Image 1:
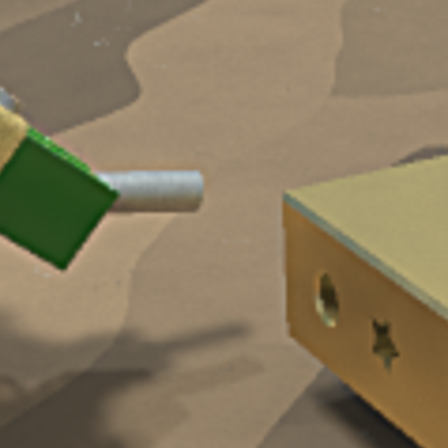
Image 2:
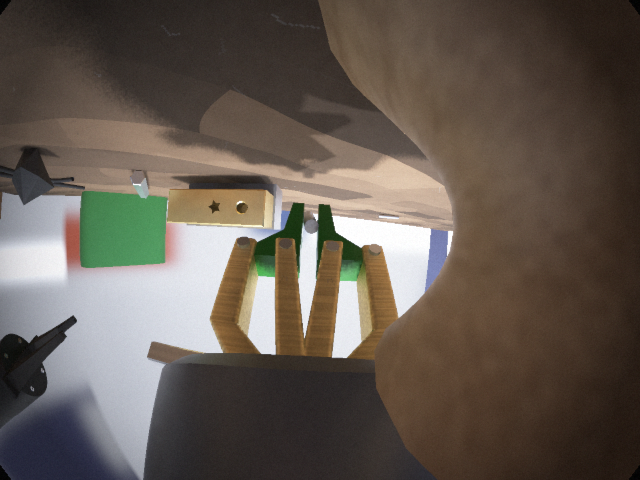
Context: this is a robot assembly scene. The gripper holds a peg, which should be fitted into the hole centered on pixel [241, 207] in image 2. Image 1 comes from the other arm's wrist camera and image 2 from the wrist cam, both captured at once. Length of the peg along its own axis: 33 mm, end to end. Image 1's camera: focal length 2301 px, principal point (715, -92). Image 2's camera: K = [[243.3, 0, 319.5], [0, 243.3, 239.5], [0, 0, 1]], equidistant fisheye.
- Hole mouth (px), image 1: (325, 298)
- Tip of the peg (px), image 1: (195, 191)
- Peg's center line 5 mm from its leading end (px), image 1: (161, 191)
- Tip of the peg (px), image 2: (308, 216)
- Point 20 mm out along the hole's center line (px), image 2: (229, 204)
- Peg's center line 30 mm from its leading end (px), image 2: (311, 225)
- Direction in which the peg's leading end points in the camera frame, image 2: [-0.09, -0.22, 0.97]
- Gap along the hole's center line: 2.0 mm
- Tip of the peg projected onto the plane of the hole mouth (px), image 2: (308, 216)
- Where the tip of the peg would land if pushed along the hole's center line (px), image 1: (209, 188)

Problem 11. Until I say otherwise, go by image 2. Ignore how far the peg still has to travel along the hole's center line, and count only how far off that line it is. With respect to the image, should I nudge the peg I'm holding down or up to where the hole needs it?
up

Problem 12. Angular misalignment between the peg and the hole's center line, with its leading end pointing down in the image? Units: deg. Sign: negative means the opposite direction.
-10

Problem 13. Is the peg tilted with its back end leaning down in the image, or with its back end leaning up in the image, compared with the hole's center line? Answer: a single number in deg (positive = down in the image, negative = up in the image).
10

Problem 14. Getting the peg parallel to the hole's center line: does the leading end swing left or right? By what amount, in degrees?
Right, 3°

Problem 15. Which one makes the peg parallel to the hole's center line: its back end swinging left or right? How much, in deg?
Left, 3°
